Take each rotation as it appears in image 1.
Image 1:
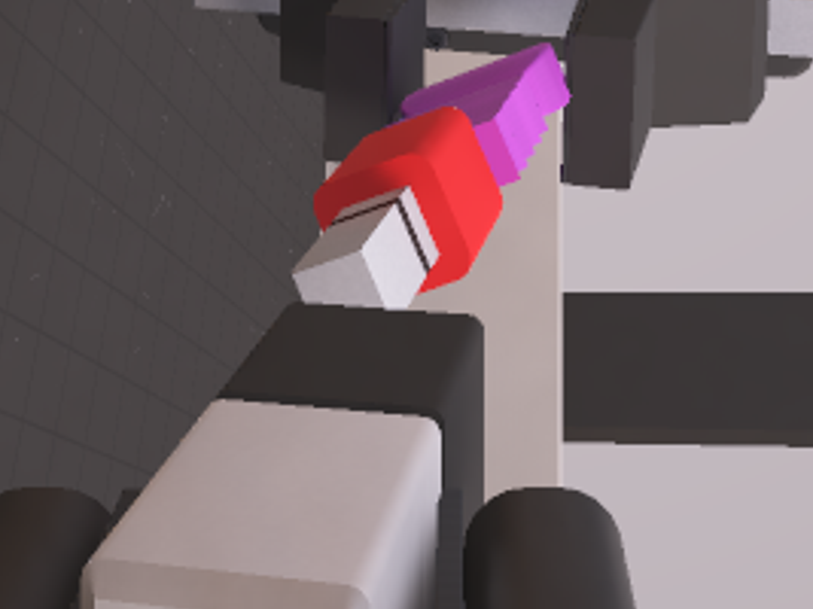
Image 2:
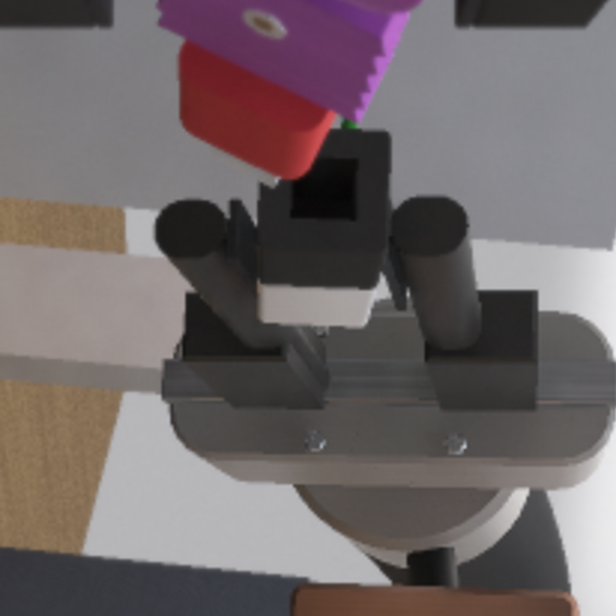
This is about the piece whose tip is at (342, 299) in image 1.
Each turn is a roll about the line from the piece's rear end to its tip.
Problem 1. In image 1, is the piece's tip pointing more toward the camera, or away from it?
toward

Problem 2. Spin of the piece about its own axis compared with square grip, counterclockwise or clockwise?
counterclockwise

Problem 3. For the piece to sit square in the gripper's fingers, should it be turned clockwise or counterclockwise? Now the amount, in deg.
26.2° clockwise
